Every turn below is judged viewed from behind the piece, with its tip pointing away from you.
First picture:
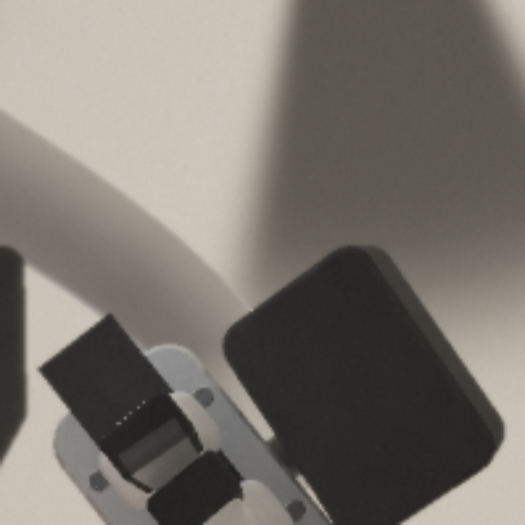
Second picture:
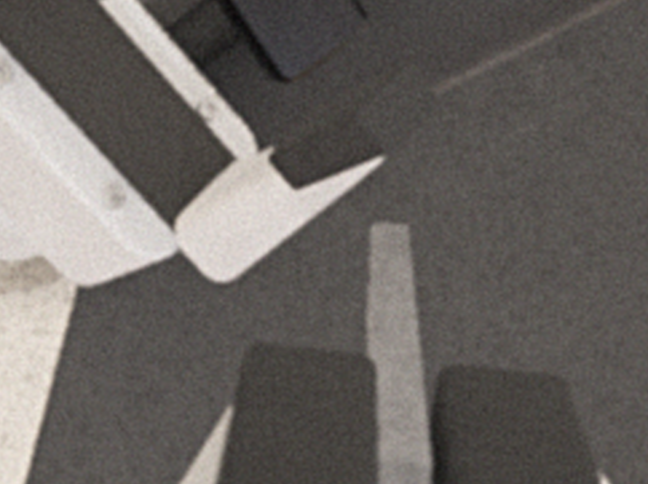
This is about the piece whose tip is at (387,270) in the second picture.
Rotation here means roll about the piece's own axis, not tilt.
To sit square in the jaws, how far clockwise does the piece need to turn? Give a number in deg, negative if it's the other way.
4
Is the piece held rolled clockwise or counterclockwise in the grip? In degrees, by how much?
counterclockwise, 4°
